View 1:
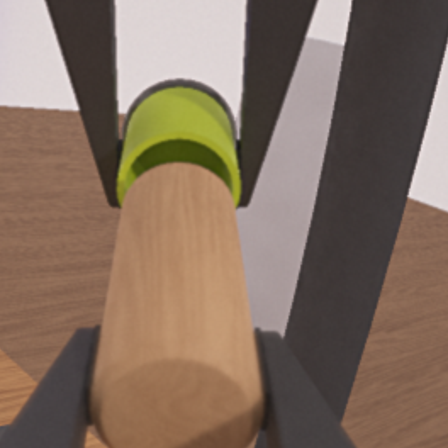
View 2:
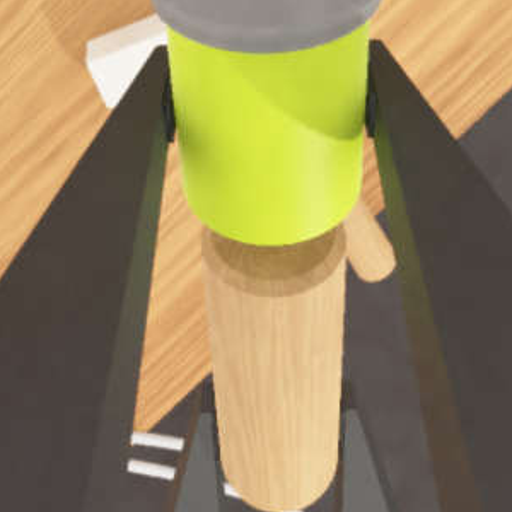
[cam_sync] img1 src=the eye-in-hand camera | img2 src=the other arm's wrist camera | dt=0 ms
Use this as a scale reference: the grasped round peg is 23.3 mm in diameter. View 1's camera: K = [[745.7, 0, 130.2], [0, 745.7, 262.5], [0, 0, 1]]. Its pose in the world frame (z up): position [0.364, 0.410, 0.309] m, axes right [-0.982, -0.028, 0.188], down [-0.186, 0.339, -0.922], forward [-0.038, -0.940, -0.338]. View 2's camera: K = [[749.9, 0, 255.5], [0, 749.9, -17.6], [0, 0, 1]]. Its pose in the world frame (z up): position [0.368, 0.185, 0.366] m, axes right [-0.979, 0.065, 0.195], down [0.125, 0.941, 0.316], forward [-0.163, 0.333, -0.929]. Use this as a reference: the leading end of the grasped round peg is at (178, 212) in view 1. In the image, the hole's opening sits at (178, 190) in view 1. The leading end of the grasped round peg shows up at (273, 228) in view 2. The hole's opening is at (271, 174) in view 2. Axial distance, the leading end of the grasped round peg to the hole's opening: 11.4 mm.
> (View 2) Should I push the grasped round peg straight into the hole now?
Yes. It's lined up and straight, so push it straight in.
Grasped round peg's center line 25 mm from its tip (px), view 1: (177, 273)
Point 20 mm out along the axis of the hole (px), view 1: (178, 231)
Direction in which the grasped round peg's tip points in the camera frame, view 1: [0.06, -0.49, 0.87]
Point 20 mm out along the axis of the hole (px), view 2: (274, 265)
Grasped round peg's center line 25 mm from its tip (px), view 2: (275, 329)
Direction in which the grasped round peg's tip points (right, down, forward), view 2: [-0.03, -0.87, -0.49]
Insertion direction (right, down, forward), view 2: [-0.03, -0.87, -0.49]
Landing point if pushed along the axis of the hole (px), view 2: (271, 174)
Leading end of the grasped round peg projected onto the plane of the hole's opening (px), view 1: (178, 190)
